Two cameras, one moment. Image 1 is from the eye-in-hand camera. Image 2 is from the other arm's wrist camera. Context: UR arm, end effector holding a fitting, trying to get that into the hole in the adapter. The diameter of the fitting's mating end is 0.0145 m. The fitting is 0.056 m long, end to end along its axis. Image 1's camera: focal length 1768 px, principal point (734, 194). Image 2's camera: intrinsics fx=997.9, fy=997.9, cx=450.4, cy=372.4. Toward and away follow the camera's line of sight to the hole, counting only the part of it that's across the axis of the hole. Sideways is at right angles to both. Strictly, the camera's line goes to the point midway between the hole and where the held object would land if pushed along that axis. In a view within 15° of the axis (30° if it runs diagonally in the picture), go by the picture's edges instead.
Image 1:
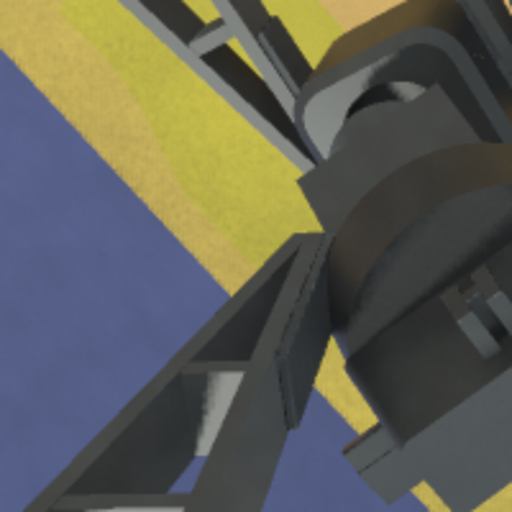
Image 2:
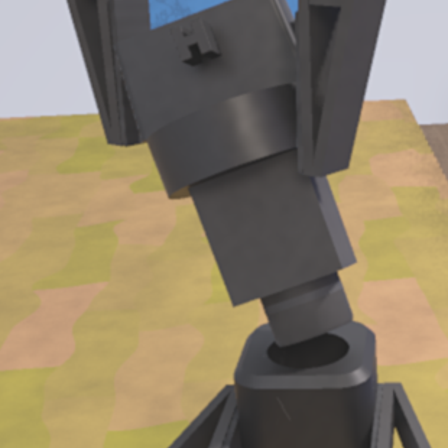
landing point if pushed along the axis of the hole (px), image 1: (389, 143)
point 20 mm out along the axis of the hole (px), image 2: (300, 243)
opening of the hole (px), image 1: (401, 137)
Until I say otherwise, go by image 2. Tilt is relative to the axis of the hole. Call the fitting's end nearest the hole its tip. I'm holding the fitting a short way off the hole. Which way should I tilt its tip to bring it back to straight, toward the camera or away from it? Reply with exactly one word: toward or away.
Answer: away
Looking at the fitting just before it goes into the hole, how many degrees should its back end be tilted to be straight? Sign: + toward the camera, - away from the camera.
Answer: +22°
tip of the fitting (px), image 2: (316, 333)
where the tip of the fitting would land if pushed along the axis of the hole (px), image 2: (317, 349)
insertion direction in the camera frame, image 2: [0.00, 0.88, 0.47]
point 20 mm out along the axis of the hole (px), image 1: (372, 198)
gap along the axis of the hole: 3 mm
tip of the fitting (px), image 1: (385, 152)
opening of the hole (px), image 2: (308, 349)
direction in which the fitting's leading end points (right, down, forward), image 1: [-0.44, -0.45, 0.78]
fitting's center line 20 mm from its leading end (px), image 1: (435, 228)
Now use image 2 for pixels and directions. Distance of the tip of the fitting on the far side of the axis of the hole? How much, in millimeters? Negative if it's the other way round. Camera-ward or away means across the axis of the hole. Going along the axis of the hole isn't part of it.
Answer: 0
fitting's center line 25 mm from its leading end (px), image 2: (266, 197)
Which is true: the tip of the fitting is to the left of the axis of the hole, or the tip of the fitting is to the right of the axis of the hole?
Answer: right
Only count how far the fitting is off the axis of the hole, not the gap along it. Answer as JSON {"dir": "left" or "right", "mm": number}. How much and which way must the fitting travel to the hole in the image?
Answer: {"dir": "left", "mm": 2}
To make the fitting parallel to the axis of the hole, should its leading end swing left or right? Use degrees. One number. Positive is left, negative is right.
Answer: 16
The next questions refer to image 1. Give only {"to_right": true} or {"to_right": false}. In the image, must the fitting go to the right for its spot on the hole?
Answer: {"to_right": true}
